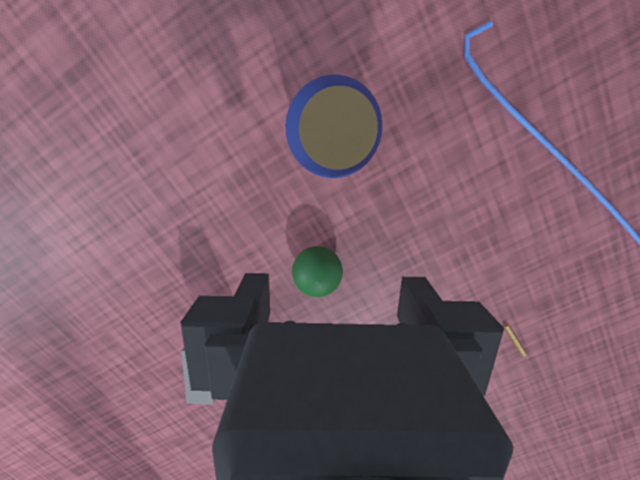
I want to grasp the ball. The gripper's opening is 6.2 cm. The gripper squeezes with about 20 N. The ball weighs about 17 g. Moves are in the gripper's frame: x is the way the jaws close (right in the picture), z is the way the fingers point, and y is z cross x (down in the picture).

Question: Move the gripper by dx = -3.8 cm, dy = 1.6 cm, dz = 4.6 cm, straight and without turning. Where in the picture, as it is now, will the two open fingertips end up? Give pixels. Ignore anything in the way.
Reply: (221, 277) and (319, 279)

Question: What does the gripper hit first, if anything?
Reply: Nothing

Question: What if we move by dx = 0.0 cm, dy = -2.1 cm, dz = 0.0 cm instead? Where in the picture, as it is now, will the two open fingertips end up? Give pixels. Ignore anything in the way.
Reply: (268, 252) and (404, 256)

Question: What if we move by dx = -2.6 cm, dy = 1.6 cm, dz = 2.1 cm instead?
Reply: (229, 299) and (340, 301)

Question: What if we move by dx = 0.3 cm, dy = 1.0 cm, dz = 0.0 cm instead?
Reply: (276, 310) and (402, 313)

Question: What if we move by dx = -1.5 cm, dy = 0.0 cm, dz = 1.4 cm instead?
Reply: (244, 278) and (363, 281)

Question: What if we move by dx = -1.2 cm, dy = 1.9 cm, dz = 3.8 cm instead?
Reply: (261, 288) and (361, 290)

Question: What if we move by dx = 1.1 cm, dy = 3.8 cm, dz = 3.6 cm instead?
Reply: (297, 317) and (394, 319)

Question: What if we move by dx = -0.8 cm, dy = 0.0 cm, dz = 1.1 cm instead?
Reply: (257, 281) and (377, 284)
